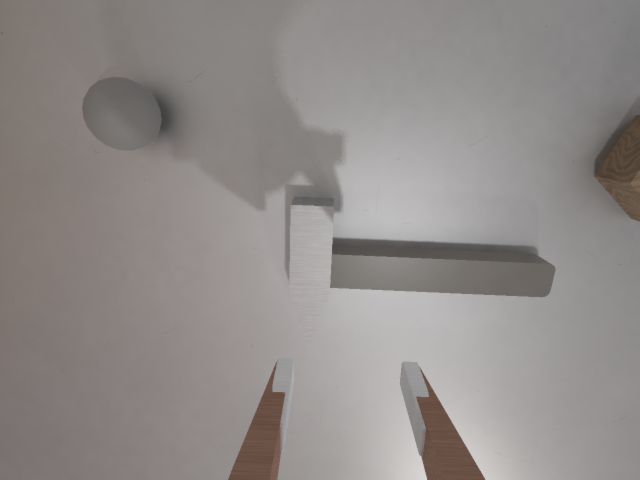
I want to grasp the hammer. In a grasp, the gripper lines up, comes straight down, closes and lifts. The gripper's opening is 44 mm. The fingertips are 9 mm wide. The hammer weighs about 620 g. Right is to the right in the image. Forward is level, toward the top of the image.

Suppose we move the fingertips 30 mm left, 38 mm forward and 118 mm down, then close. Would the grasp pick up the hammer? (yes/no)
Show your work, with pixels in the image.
Open fingertips: [264, 213] and [328, 215]
Their height above the table: 20 mm
Way in: a finger hits the hammer at [329, 210].
Answer: no
